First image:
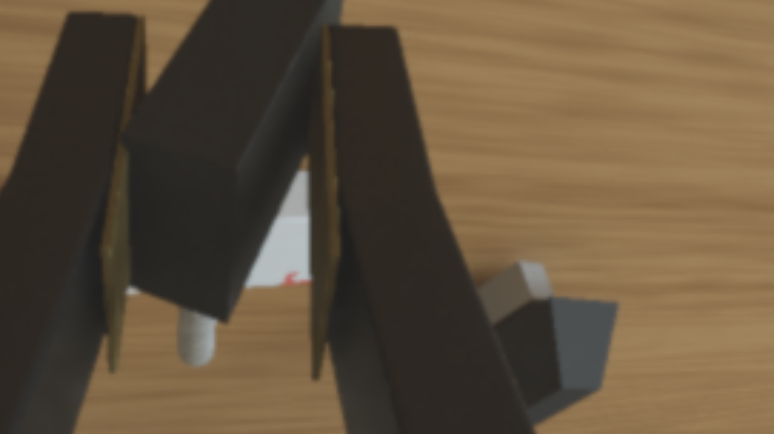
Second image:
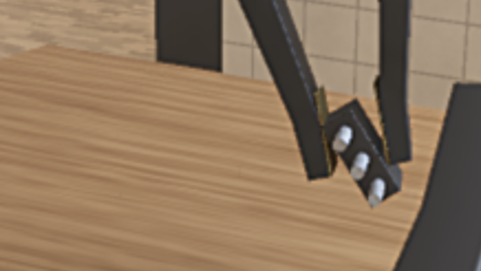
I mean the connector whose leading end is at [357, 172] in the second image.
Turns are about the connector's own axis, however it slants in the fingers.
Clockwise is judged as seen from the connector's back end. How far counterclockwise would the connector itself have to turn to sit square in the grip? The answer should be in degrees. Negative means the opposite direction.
21
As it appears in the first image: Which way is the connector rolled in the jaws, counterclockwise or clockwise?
Clockwise
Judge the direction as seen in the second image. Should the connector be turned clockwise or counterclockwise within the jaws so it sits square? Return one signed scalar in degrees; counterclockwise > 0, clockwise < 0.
-21
